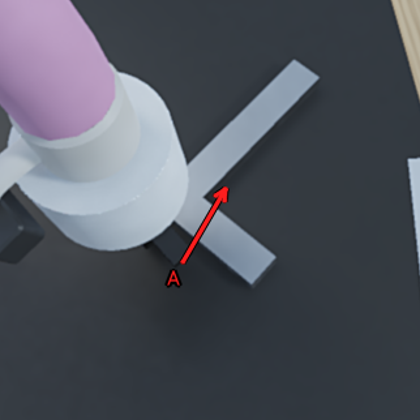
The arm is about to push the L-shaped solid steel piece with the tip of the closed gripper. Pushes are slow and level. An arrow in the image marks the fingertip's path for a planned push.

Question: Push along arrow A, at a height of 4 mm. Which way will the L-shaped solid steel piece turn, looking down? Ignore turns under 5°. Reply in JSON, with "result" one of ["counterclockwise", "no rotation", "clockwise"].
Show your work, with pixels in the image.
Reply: The push goes from (182, 262) to (225, 189).
In the image, it goes mostly up.
The center of mass is at (235, 170).
The push's line passes through the center of mass.
Pushing up, through the center of mass, slides it with almost no turn.
Answer: {"result": "no rotation"}
